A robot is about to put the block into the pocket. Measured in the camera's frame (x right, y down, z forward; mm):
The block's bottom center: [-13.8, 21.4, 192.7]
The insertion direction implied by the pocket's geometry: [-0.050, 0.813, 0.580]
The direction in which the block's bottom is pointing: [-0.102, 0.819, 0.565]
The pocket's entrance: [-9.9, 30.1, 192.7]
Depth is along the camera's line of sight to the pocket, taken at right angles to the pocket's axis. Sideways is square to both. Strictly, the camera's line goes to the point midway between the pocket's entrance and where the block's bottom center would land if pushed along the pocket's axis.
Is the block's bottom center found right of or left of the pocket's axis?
left
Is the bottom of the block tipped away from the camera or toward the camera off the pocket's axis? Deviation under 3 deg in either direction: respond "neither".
neither
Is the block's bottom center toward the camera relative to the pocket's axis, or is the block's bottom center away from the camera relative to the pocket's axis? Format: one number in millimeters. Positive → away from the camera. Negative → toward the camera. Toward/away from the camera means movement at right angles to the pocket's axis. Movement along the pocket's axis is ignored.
5.2
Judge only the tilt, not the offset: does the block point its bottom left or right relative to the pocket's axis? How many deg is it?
left, 3 deg
